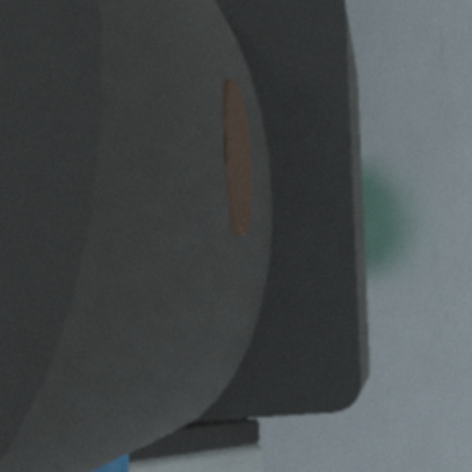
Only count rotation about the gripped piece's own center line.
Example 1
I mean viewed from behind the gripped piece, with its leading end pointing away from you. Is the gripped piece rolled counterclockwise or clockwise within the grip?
counterclockwise
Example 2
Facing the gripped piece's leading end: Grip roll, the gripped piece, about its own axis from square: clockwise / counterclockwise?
clockwise
